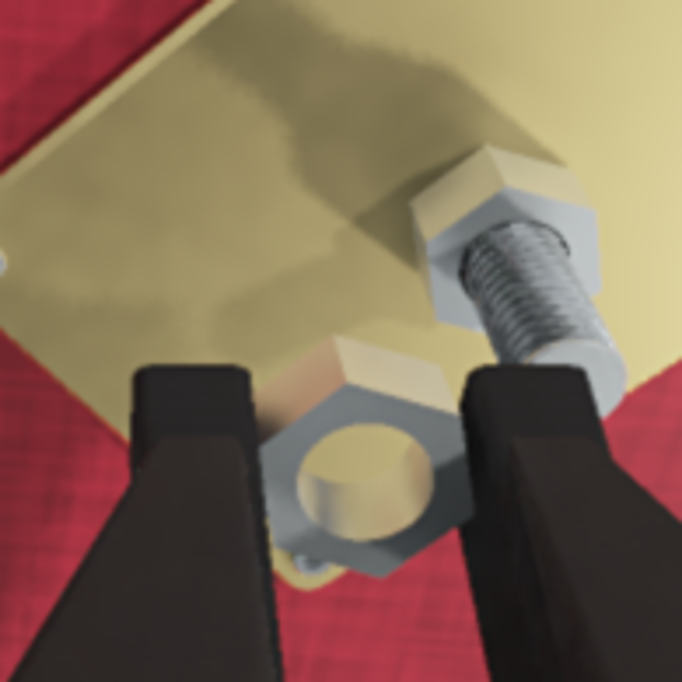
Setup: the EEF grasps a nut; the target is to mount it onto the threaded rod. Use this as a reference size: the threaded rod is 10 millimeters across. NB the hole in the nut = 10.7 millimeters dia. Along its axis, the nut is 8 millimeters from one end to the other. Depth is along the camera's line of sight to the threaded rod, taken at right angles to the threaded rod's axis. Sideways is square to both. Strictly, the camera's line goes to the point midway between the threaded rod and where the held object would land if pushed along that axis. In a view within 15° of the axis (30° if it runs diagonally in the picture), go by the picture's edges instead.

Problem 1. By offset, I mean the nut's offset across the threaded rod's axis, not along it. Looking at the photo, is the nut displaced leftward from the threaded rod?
Yes
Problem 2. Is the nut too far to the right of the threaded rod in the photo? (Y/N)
N
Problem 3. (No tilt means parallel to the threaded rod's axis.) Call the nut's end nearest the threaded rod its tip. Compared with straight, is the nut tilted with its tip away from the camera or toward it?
It's tilted with its tip away from the camera.
